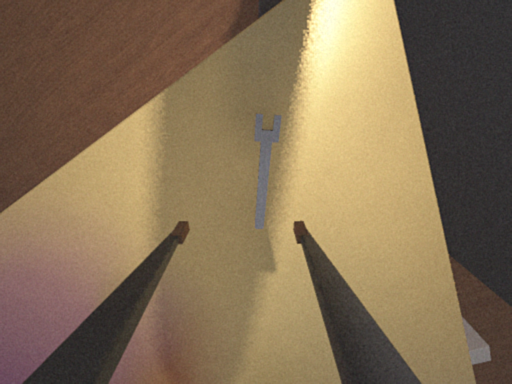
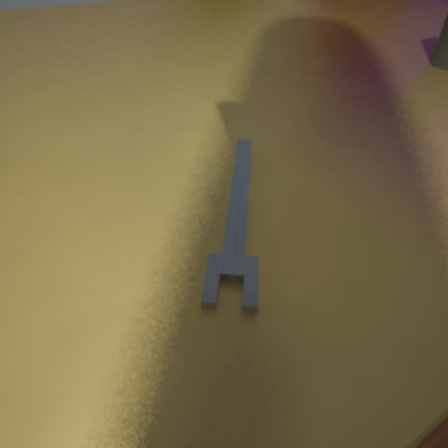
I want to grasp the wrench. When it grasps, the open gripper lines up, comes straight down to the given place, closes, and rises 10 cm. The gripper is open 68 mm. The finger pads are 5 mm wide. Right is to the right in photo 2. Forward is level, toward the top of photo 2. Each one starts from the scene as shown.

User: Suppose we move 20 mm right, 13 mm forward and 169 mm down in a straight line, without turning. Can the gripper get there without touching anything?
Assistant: No

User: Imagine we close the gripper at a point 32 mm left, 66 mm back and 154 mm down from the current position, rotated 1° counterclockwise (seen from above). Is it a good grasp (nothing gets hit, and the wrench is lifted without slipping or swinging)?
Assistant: No

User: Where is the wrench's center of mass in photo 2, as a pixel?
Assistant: (238, 209)

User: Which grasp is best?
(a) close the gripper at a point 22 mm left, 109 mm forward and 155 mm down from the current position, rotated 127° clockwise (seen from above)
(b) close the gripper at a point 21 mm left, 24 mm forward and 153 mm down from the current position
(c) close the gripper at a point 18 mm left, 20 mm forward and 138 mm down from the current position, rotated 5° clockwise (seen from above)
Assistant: (b)

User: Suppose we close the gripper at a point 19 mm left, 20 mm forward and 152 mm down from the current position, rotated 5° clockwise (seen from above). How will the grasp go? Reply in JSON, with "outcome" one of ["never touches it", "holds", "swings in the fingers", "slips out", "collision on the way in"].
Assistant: {"outcome": "holds"}

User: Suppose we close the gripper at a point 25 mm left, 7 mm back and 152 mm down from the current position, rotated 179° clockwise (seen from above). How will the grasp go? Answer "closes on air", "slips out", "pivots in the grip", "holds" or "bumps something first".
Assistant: holds

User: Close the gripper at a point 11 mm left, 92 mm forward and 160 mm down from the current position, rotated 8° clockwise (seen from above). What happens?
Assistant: A finger hits the table on the way in.
